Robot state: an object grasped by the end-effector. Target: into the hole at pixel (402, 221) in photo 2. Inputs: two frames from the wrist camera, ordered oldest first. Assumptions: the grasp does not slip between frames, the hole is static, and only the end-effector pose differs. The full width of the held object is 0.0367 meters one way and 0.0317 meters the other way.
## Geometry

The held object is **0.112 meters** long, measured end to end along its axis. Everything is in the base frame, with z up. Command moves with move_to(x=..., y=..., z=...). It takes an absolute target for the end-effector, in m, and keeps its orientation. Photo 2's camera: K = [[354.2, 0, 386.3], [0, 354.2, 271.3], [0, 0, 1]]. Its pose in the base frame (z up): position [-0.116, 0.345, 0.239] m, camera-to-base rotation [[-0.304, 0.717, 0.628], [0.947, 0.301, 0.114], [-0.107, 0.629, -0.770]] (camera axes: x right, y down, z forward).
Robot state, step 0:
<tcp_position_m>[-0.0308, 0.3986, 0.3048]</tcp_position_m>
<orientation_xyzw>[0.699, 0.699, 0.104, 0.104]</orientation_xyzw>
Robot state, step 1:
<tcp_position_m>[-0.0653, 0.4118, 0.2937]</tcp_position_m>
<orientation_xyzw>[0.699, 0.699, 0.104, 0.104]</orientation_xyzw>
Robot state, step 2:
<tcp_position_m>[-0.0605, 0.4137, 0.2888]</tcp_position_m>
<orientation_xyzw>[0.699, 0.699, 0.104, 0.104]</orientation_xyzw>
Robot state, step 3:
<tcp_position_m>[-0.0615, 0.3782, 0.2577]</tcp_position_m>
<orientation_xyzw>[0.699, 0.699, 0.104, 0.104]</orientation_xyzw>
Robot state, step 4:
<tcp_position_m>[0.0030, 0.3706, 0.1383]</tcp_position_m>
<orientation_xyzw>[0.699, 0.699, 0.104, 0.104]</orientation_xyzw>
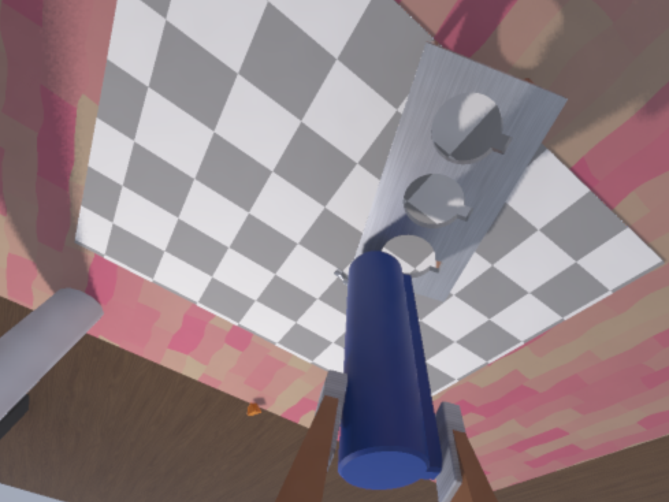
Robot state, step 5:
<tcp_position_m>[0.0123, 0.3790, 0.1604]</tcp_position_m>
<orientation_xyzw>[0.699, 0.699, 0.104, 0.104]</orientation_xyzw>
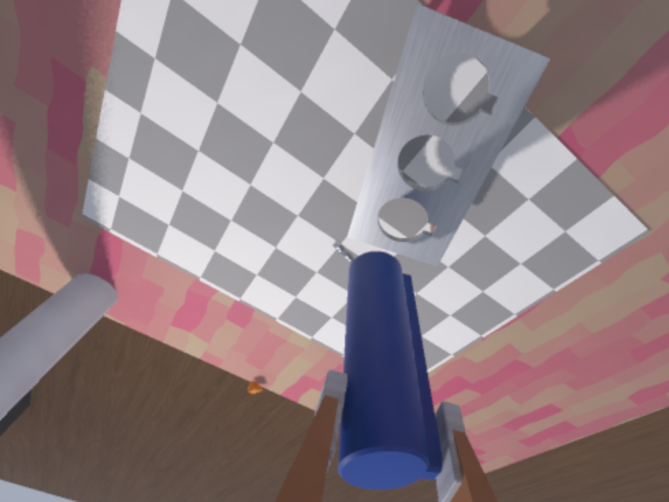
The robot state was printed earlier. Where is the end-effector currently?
[0.0123, 0.3790, 0.1604]
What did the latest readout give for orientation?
[0.699, 0.699, 0.104, 0.104]
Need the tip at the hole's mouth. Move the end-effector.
move_to(x=-0.0084, y=0.3865, z=0.1302)
